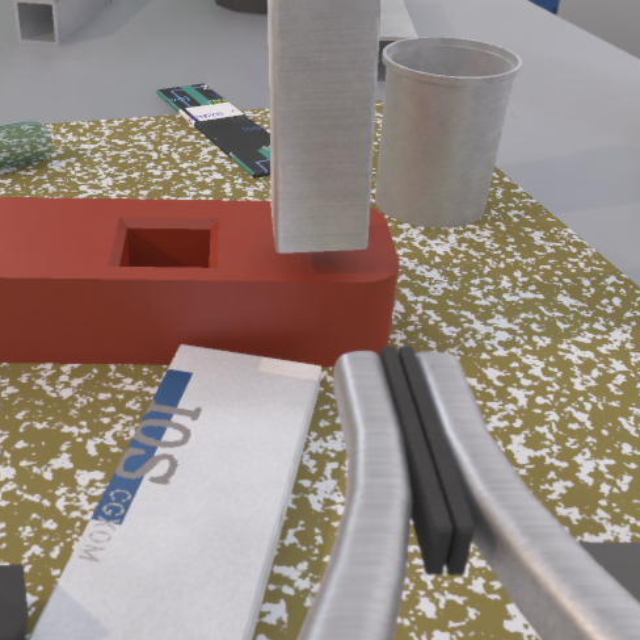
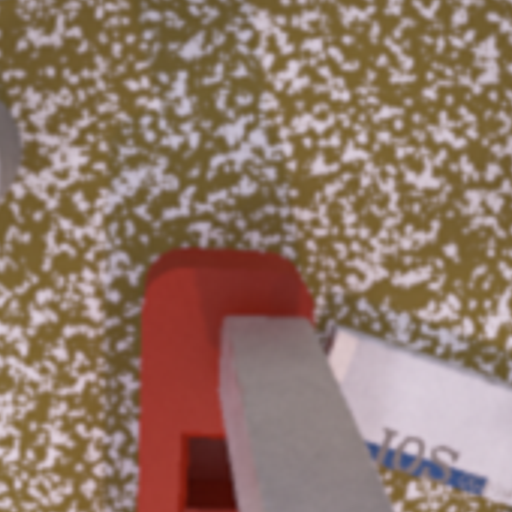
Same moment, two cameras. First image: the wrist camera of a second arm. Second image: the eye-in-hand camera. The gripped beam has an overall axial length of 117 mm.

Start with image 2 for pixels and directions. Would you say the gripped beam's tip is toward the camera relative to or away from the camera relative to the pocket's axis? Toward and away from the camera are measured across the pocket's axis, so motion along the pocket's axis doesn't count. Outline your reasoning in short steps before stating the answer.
Image 2: tip at (264, 357), pocket at (227, 478)
Image 1: tip at (317, 228), pocket at (166, 241)
Let g be the gap along the axis, d the offset away from image 2's camera, and s the offset to the right in image 2
s ≈ 13.6 mm
In image 2 it looks -26.6 mm out along the axis: 0.44 g + 0.89 d - 0.06 s = -26.6
In image 1 it looks 2.1 mm out along the axis: 0.88 g - 0.07 d - 0.47 s = 2.1
Solving: g = 7.1 mm, d = -32.5 mm
Final answer: Toward
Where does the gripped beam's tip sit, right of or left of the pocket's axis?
Right
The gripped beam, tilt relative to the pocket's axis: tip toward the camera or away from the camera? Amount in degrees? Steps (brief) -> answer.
If it were straight, the gripped beam would be seen about 19° from end-on
It's seen about 23° from end-on
Its rear end leans 23 - 19 = 4° away from the camera, so its tip points toward the camera
Final answer: Toward, 4°
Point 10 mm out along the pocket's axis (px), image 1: (165, 202)
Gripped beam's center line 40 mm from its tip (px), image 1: (321, 50)
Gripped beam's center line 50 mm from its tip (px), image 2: (295, 462)
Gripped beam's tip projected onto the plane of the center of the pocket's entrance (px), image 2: (261, 348)
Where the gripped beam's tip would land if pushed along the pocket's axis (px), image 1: (315, 255)
